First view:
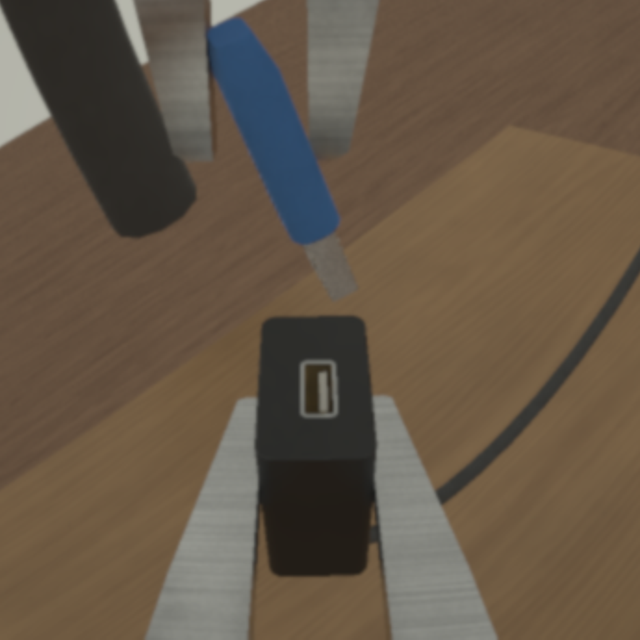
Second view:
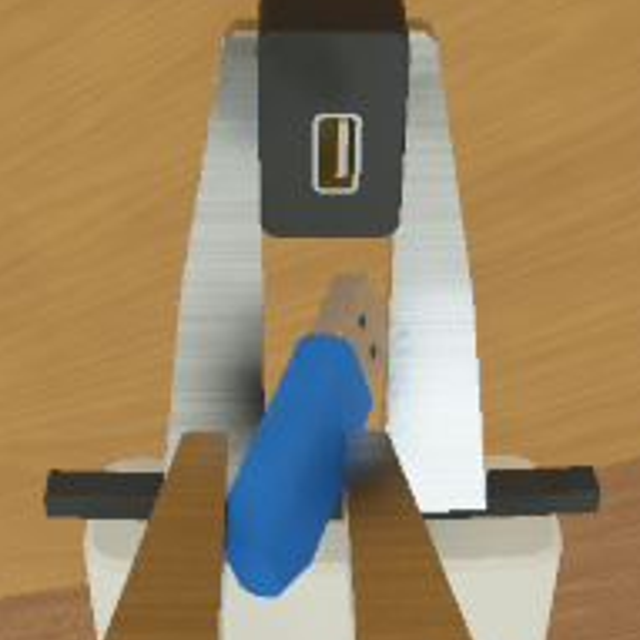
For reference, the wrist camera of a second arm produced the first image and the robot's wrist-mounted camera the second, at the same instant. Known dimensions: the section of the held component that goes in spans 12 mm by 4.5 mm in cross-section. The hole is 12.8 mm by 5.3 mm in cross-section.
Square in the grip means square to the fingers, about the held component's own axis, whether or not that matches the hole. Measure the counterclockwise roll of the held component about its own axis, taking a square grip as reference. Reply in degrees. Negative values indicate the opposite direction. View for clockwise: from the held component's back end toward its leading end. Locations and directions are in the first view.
17
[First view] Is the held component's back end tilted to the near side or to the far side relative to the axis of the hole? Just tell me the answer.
near side
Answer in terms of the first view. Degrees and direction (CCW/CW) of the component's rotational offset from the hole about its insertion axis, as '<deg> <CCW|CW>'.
17 CCW
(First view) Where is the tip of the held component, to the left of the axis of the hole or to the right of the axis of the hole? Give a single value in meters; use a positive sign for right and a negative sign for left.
0.0027
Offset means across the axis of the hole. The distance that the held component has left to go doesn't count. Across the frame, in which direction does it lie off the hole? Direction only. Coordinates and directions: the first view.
right
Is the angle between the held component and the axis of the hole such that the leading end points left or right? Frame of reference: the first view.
right
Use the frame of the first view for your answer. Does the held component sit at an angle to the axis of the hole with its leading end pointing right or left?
right
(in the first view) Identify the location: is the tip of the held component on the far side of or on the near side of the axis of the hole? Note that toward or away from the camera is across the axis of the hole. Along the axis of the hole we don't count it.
near side
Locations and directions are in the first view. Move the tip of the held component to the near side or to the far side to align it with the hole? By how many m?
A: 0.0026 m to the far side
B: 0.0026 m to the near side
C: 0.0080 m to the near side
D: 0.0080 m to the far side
A
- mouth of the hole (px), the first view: (318, 388)
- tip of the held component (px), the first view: (333, 275)
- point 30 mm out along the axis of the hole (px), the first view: (316, 259)
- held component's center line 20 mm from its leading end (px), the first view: (289, 173)
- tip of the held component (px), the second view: (363, 306)
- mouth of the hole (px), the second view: (336, 153)
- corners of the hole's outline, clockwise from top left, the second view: (318, 117), (356, 117), (353, 188), (317, 188)
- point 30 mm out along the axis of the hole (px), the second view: (343, 296)
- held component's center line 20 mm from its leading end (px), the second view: (316, 419)
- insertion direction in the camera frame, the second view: [-0.02, -0.52, 0.85]
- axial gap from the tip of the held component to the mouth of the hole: 0.0290 m
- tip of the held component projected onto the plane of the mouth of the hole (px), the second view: (354, 168)
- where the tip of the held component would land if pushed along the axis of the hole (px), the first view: (333, 398)
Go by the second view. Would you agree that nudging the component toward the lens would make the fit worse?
No
